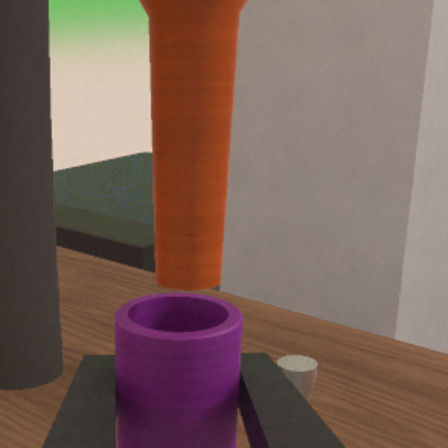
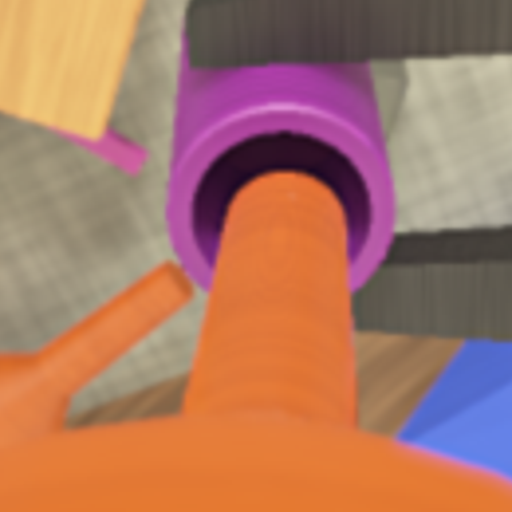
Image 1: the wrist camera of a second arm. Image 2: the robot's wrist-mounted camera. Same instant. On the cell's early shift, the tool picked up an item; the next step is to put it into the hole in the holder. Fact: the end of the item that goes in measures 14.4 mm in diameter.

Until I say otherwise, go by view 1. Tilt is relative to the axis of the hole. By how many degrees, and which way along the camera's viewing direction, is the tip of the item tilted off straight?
3° toward the camera
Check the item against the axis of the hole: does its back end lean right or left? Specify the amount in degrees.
0 degrees
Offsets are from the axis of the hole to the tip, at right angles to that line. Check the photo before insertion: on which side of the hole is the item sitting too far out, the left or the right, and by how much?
The right, 1.7 mm
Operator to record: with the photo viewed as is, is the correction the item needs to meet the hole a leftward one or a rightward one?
Leftward
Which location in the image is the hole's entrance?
(177, 313)
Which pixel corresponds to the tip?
(187, 281)
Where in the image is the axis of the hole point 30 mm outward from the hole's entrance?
(180, 143)
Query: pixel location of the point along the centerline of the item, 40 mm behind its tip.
(193, 38)
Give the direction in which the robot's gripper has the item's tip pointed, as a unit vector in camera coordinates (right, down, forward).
[0.03, 0.94, 0.34]
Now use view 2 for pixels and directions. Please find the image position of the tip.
(285, 229)
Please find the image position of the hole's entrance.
(281, 217)
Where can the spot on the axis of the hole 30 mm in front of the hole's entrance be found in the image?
(289, 373)
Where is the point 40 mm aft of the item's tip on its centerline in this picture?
(266, 465)
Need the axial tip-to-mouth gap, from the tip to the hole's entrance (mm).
6.1 mm
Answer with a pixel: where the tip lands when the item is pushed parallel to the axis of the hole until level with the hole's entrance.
(284, 201)
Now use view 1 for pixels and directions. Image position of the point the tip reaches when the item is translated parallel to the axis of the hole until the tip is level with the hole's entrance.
(187, 313)
